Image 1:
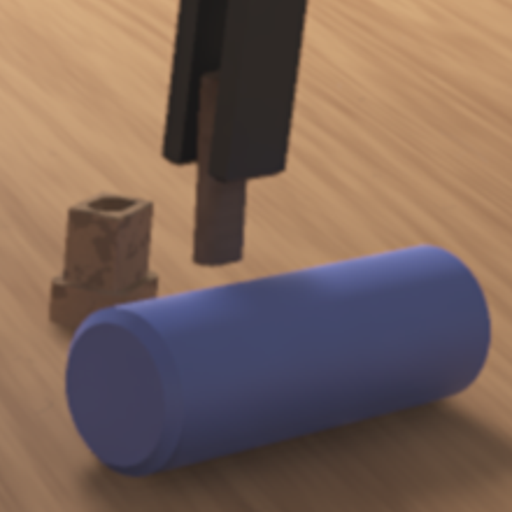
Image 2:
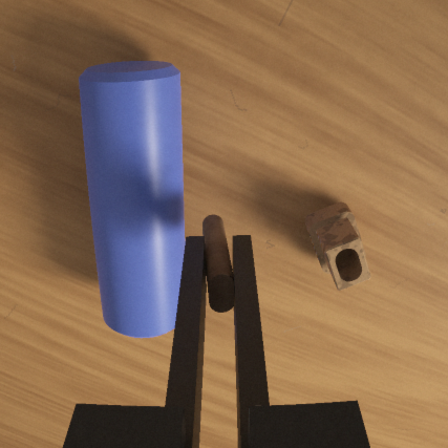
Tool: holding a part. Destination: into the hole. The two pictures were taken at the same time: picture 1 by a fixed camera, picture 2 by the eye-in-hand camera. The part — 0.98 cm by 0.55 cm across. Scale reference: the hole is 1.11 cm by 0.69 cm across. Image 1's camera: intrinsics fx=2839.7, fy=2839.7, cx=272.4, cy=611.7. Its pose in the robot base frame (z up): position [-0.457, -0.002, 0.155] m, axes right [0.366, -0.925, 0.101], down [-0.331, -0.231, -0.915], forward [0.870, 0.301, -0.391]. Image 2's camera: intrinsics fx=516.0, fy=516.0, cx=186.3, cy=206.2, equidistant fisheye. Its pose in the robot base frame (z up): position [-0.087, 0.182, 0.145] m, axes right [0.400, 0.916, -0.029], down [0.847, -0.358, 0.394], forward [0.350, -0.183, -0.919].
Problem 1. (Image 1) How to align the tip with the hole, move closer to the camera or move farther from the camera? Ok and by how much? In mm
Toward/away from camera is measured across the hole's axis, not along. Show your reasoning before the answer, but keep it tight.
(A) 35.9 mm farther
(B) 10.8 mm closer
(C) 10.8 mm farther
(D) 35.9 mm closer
Image 1: tip at (217, 260), hole at (111, 204)
Image 2: tip at (213, 231), hole at (348, 265)
Let g be the gap along the axis, d the offset away from image 1's camera, and s the offset to the right in image 1
s ≈ 19.0 mm
In image 1 it looks -7.7 mm out along the axis: 0.96 g + 0.26 d - 0.01 s = -7.7
In image 2 it looks -23.7 mm out along the axis: 0.55 g + 0.8 d + 0.21 s = -23.7
Solving: g = 1.9 mm, d = -35.9 mm
So: A

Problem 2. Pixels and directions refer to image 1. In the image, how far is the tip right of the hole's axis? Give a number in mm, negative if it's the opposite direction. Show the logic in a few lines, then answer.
Tip at (217, 260), hole at (111, 204)
Gap along the axis ≈ 1.9 mm
Pushed straight in, it lands at (216, 271)
Its miss has a component of 110.5 px right
Scale that way ≈ 5.83 px/mm
Offset = 110.5 / 5.83 = 19.0 mm
So: +19.0

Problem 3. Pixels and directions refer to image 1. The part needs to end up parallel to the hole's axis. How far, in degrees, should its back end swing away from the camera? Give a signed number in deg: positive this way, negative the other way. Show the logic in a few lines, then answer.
If it were straight, the part would be seen about 74° from end-on
It's seen about 75° from end-on
Its back end leans 75 - 74 = 1° farther from the camera, so its tip points closer to the camera
So: -1

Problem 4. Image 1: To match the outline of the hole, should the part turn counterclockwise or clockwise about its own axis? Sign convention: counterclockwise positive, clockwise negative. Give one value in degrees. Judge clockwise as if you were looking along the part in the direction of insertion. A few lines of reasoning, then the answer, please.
Across its tip, its midline runs from (205, 257) to (229, 264)
Matched to the hole, that would run from (202, 258) to (233, 263)
So it's rolled about 21° clockwise
So: +21
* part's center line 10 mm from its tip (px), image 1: (220, 201)
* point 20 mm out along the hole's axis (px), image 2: (367, 304)
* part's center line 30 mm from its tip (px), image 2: (221, 291)
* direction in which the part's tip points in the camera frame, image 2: [-0.01, -0.38, 0.93]
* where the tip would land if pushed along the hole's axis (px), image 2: (213, 228)
